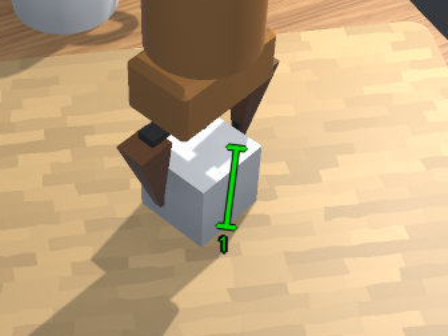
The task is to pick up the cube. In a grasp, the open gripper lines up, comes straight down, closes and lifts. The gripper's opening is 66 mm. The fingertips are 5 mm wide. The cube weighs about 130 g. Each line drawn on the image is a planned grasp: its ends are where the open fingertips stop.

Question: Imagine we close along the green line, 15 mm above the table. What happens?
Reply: It slips out as the fingers close.
